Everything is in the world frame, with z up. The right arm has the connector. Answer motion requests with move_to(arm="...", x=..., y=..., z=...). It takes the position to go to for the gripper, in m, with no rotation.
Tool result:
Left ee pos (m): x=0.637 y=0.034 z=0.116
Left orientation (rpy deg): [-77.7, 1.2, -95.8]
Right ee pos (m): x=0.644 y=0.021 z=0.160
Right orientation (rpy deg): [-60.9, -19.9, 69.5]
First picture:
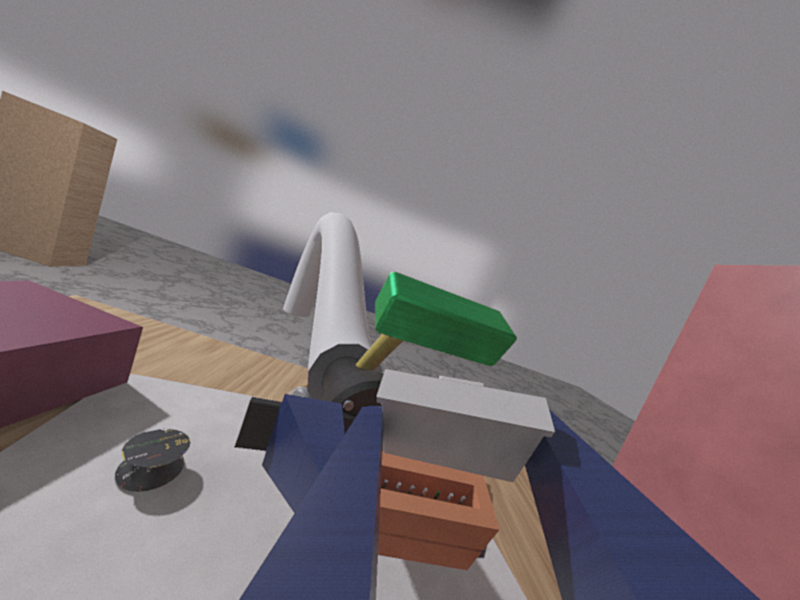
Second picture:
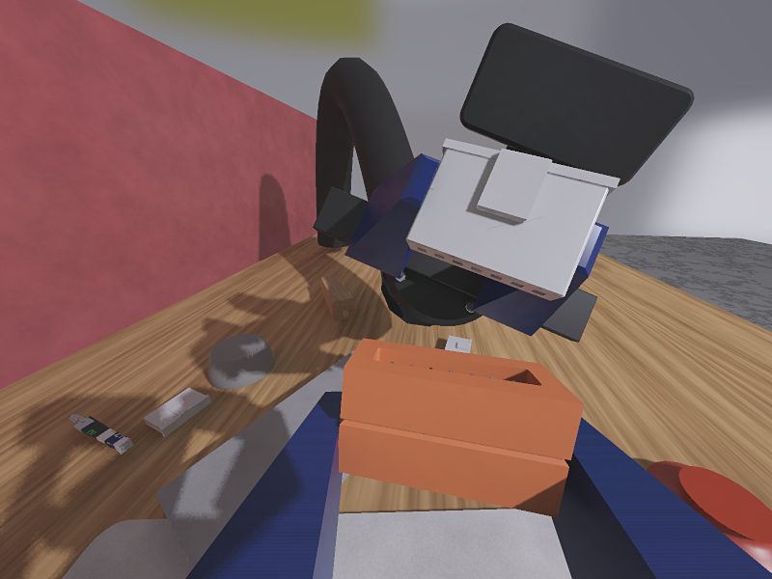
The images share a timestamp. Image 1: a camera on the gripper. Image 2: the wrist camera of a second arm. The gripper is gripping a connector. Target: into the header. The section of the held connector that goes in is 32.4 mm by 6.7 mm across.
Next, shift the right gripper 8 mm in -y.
move_to(arm="right", x=0.644, y=0.013, z=0.160)
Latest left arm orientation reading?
[-77.7, 1.2, -95.8]
